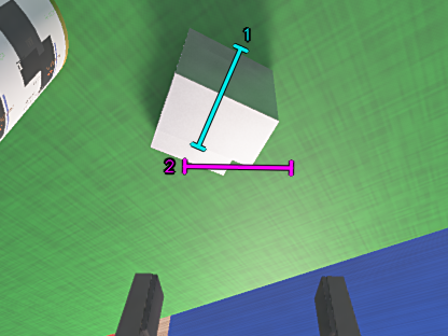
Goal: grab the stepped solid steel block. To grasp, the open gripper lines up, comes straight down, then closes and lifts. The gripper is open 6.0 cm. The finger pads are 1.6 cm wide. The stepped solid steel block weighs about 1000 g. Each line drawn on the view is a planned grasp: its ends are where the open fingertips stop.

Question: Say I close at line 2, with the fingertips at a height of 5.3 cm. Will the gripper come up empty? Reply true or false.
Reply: true
